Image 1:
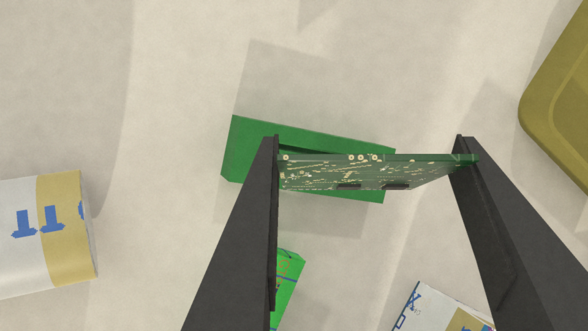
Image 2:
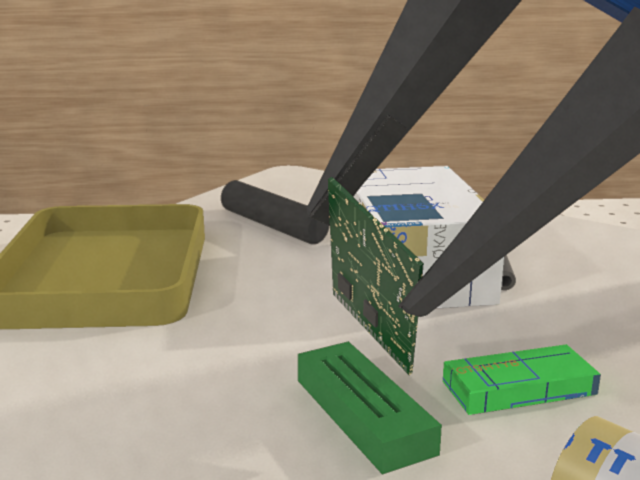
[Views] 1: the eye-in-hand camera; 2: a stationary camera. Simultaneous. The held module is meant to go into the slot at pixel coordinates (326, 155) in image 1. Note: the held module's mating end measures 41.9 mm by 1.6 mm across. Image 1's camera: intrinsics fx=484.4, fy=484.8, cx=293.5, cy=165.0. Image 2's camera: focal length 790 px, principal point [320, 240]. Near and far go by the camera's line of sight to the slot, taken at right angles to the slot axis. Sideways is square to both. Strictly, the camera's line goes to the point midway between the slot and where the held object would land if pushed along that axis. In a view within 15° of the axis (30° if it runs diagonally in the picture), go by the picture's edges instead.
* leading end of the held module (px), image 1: [346, 187]
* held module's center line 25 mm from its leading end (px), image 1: [356, 178]
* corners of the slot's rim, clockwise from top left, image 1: [273, 142], [376, 161], [374, 166], [272, 148]
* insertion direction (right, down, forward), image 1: [-0.38, -0.19, 0.91]
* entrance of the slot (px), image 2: [350, 385]
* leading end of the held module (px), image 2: [371, 332]
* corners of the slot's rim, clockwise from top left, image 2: [321, 358], [326, 357], [384, 415], [379, 416]
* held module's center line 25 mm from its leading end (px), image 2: [372, 290]
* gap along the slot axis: 0.0190 m
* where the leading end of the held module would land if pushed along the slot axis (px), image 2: [369, 380]
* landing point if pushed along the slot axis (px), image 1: [321, 175]

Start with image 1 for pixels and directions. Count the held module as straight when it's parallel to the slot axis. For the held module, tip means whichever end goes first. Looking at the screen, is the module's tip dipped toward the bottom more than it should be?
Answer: Yes

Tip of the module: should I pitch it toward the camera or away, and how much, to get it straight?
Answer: Toward, 28°

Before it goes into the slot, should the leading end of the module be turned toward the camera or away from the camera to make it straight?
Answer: toward

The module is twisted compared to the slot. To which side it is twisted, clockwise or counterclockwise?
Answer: Counterclockwise

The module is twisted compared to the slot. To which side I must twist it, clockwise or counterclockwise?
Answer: Clockwise

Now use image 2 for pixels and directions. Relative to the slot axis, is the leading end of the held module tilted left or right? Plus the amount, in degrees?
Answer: 1° right
